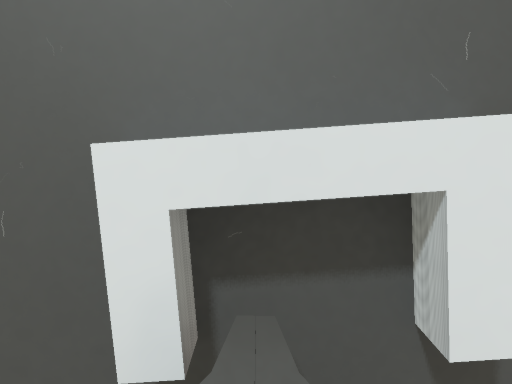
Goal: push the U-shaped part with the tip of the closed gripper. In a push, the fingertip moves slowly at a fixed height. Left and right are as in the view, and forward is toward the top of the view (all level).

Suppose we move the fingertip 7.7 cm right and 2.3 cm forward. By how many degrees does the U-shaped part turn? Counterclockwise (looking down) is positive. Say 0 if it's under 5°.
11

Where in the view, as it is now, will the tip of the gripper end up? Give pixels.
(505, 255)

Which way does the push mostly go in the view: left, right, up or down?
right

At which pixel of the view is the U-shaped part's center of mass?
(303, 214)
